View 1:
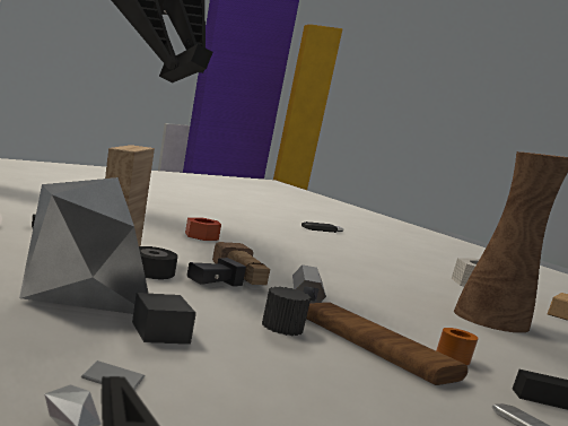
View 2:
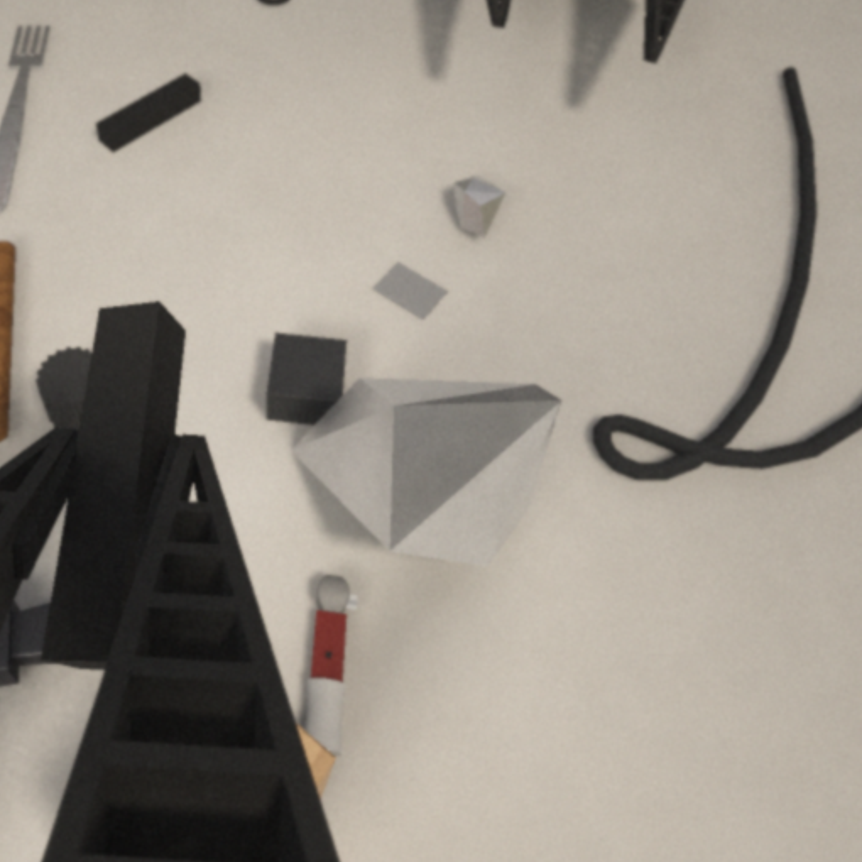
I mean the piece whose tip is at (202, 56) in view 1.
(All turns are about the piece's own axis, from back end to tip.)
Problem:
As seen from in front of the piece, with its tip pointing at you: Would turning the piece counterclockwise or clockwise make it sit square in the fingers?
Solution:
Counterclockwise
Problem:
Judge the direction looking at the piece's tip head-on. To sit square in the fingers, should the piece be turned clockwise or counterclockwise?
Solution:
Counterclockwise
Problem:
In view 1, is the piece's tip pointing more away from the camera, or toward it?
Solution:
Toward
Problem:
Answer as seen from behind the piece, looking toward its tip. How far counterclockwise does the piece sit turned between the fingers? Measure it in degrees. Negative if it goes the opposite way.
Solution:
19
